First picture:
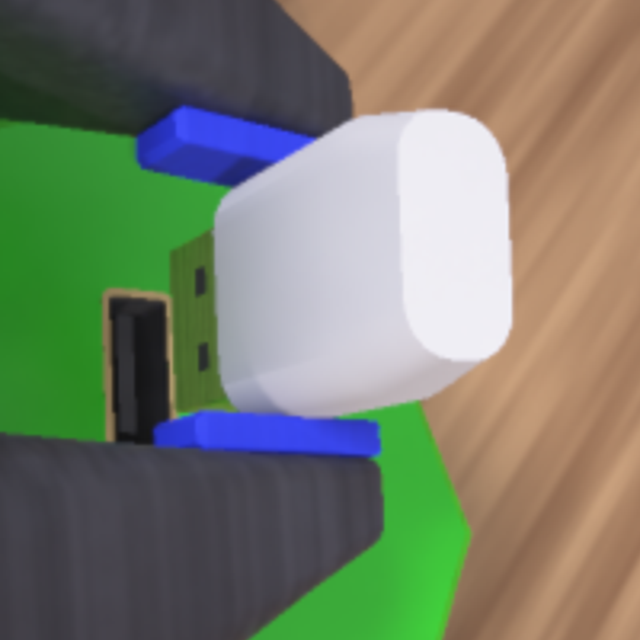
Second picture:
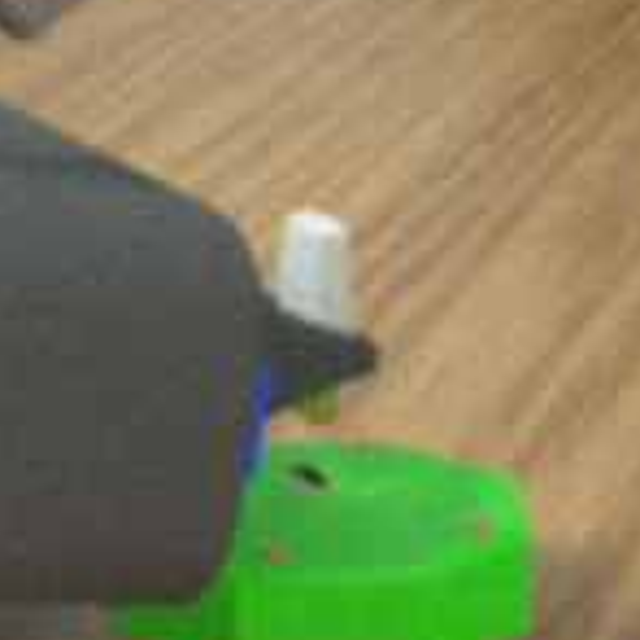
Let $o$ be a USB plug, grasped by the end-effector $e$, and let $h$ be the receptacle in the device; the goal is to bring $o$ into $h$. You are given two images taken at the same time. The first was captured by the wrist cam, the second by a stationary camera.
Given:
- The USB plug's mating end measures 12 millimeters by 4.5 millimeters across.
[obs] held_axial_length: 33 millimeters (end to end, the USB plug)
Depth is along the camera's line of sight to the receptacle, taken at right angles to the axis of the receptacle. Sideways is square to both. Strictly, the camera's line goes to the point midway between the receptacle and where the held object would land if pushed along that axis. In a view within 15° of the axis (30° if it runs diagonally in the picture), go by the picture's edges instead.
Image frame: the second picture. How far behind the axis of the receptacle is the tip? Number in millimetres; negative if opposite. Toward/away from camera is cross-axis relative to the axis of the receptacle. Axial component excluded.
1.4

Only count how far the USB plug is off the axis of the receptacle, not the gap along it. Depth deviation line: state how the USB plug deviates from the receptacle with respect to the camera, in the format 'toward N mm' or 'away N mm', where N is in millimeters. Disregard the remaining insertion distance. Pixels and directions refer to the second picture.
away 1.4 mm

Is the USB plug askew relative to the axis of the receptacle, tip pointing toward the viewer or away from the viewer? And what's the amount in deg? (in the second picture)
2° away

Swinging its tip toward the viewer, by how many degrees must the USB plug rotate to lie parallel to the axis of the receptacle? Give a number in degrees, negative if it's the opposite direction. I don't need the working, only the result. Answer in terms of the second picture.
2

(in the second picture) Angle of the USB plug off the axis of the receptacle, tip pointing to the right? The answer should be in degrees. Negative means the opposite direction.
-1

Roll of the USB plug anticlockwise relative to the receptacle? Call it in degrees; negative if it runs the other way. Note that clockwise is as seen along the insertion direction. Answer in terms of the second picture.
1
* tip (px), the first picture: [199, 333]
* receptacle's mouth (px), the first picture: [140, 372]
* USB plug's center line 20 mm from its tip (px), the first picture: [331, 283]
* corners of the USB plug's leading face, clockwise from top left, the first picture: [167, 250], [223, 256], [230, 414], [173, 413]
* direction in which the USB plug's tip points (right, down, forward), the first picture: [-0.57, 0.03, 0.82]
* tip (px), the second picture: [310, 415]
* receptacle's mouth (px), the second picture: [308, 475]
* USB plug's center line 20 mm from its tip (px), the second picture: [314, 302]
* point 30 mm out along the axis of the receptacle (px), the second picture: [310, 304]
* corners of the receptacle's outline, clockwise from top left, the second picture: [281, 466], [307, 463], [336, 484], [310, 487]
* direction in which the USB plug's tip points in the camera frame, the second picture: [0.00, 0.89, 0.46]
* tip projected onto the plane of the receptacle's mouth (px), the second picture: [309, 472]
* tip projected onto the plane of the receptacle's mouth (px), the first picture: [149, 358]

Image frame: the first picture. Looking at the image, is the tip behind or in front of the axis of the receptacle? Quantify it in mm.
1.3 mm behind

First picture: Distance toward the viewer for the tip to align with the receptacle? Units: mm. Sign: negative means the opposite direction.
1.3

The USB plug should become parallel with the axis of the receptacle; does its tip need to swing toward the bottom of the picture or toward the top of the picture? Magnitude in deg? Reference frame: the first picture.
2° down
